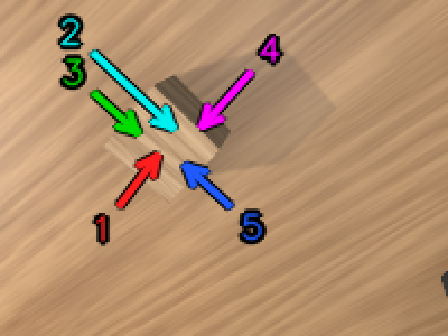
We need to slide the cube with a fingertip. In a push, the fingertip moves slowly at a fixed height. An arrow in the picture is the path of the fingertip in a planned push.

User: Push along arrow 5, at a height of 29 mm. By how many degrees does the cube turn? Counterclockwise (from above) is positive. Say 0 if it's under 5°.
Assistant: 0
